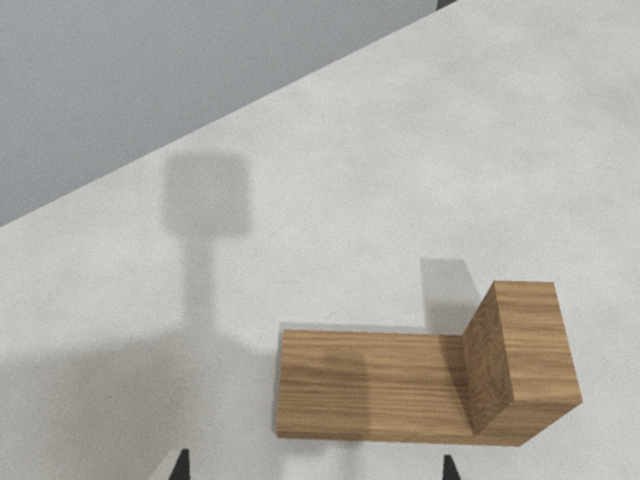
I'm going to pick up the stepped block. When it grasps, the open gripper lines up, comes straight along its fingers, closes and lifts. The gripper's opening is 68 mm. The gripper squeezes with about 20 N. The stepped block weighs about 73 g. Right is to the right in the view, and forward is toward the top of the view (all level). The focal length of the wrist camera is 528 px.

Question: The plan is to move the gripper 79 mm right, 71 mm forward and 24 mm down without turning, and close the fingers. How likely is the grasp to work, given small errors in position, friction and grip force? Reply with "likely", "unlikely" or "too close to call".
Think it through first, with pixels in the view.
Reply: Open fingertips: (432, 282) and (610, 285)
Their height above the table: 66 mm
Way in: clear.
The fingers overlap it by 5 mm from their tips.
Width at the pads: 22 mm
Once gripped, the pads press on it head-on.
Weight: about 73 g
Center of mass: (447, 376)
The pads can hold that.
Answer: likely
